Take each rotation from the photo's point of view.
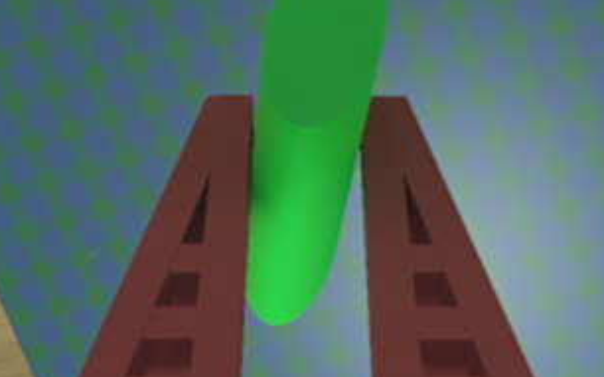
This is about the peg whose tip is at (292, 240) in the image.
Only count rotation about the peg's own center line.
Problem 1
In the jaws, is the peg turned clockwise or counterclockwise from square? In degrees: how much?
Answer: 13° clockwise
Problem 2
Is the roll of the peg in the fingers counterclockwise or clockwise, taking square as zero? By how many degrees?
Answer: 13° clockwise
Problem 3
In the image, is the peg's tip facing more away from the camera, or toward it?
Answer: away
